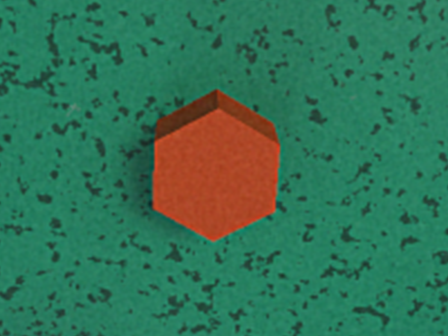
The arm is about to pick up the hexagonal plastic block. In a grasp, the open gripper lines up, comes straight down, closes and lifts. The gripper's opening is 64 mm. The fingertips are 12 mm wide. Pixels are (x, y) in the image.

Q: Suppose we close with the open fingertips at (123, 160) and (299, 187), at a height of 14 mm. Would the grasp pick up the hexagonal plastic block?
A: Yes.
